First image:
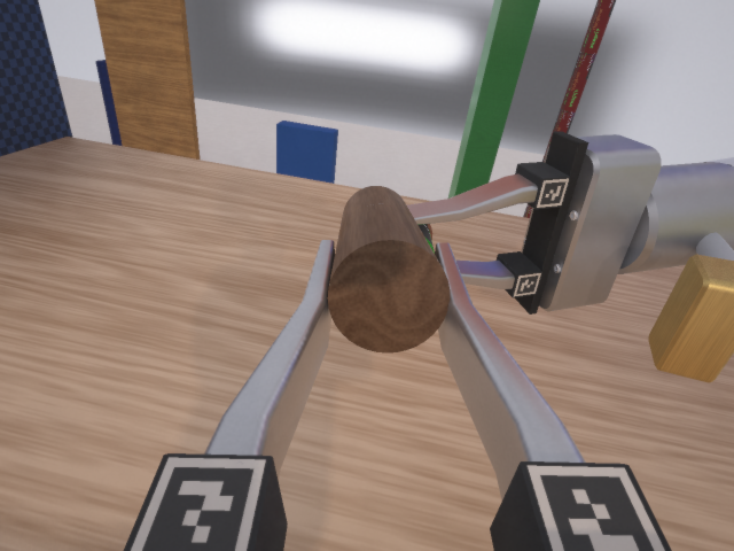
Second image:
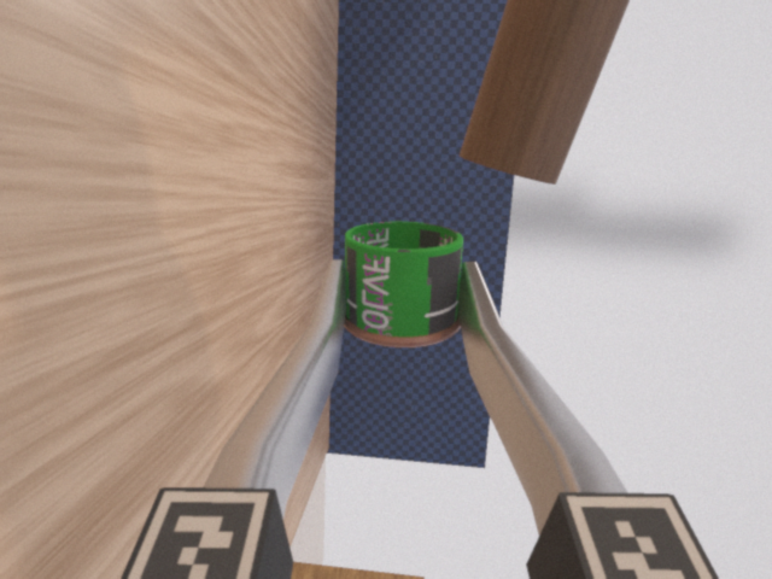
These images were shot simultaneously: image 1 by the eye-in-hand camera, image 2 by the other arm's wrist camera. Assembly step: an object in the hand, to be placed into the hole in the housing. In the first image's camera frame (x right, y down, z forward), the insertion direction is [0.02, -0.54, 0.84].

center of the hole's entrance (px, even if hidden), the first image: [403, 260]
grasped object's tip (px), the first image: [375, 219]
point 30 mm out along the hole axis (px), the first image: [406, 294]
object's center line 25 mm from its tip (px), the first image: [378, 233]
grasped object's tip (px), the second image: [506, 169]
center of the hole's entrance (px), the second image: [403, 234]
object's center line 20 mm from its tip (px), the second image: [531, 99]
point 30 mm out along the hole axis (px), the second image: [407, 119]
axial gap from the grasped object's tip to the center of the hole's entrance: 16.5 mm
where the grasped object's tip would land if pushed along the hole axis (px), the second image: [500, 223]
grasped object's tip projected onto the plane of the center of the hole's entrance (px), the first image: [375, 204]
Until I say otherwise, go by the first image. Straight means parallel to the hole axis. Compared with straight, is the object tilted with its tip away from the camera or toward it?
It's tilted with its tip away from the camera.
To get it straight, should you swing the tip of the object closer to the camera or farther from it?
closer
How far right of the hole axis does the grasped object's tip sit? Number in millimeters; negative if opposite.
-11.9
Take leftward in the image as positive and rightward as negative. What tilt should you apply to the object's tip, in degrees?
-3°
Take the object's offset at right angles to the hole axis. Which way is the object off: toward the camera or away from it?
Toward the camera, 32.3 mm.
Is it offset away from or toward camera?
Toward
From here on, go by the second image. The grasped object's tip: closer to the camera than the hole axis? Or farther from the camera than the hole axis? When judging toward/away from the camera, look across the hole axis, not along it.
farther
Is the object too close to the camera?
No.
